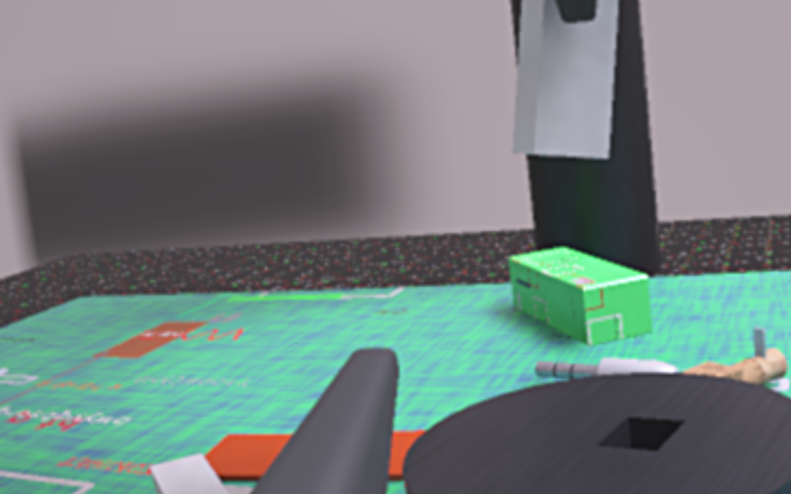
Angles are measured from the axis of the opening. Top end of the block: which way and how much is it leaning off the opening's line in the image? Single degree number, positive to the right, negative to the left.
9°
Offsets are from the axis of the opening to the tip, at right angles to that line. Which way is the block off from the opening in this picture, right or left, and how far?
Left, 13 mm
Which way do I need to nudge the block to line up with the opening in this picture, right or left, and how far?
Right, 13 mm
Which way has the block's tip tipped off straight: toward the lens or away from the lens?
Toward the lens, by 5°.
